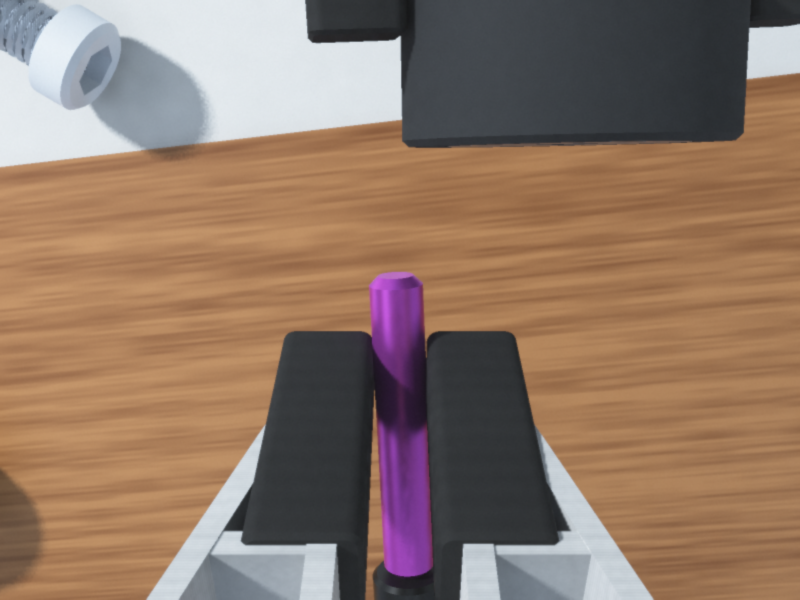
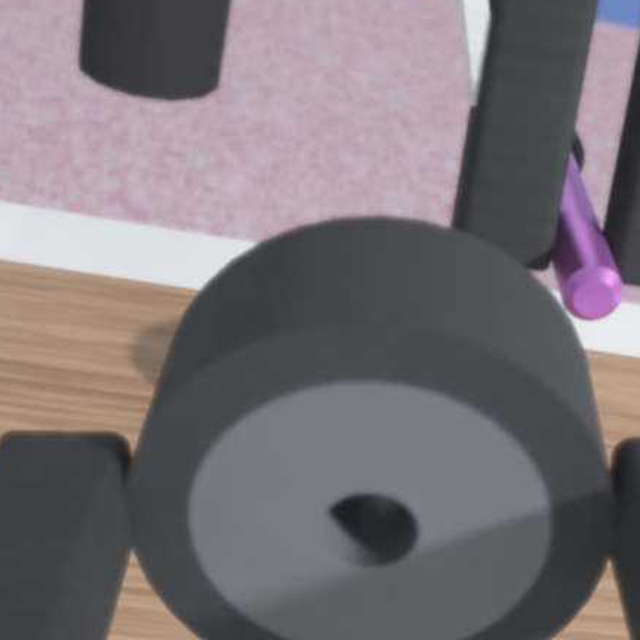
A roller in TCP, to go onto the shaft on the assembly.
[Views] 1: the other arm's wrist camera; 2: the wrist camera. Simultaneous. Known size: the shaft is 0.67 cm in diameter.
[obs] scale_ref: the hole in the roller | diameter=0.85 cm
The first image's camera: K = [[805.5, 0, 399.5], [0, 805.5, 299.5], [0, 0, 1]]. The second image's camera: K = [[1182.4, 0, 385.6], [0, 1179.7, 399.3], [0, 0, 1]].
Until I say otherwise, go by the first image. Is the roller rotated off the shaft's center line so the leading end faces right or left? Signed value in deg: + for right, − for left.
-1
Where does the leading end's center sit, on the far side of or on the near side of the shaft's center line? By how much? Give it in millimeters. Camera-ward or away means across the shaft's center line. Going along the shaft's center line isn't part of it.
9.5 mm to the far side
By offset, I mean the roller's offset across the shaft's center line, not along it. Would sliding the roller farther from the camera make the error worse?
Yes
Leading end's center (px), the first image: (565, 144)
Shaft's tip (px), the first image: (395, 275)
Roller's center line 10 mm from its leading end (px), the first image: (567, 63)
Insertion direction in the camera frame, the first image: [0.05, 0.97, 0.22]
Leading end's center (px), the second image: (377, 403)
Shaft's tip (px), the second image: (594, 299)
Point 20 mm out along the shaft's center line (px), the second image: (626, 398)
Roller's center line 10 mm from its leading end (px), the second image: (373, 466)
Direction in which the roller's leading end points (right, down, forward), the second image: [0.03, -0.57, 0.82]
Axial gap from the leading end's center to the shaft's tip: 14.6 mm
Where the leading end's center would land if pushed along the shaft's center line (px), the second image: (377, 331)
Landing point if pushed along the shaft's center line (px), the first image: (565, 257)
